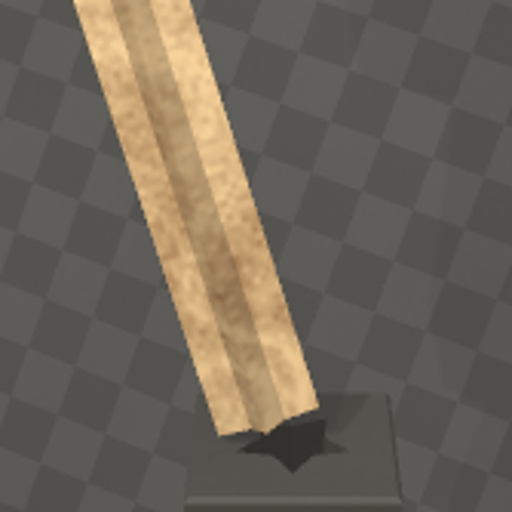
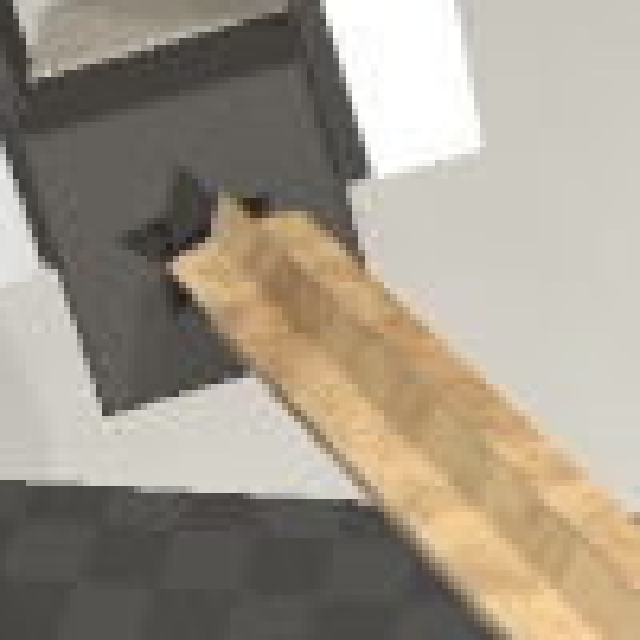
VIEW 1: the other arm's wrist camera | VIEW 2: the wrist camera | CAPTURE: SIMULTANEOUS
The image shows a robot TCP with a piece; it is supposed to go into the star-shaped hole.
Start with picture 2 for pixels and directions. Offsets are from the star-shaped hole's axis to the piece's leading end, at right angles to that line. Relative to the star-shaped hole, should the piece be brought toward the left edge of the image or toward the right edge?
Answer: It should be brought toward the left edge.
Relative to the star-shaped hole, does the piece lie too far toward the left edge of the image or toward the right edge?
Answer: It lies too far toward the right edge.
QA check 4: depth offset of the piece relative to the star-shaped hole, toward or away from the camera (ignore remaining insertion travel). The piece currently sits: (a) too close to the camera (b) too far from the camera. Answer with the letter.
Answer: b
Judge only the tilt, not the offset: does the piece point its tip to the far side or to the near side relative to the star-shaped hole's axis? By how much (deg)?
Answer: near side, 9°
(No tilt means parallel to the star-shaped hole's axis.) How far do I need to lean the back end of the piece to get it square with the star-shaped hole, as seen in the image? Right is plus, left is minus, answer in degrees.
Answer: -20°
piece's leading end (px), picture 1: (269, 416)
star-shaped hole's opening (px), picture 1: (292, 442)
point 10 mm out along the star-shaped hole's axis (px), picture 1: (292, 334)
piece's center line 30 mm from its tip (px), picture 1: (157, 72)
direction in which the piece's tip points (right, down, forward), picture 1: [0.31, 0.93, 0.18]
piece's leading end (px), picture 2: (240, 259)
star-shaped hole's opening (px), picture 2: (202, 242)
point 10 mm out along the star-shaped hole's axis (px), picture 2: (204, 289)
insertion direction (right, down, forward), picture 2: [-0.15, -0.23, 0.96]
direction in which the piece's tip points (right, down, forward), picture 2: [-0.47, -0.34, 0.81]
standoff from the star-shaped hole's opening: 0.18 cm
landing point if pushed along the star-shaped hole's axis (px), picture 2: (239, 251)
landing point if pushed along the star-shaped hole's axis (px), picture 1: (269, 435)
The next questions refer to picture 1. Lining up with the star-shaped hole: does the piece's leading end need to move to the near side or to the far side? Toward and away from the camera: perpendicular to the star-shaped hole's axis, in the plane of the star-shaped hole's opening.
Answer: near side
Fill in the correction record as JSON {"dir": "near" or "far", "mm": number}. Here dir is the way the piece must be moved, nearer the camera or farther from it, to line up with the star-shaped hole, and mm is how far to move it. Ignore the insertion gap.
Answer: {"dir": "near", "mm": 1.2}
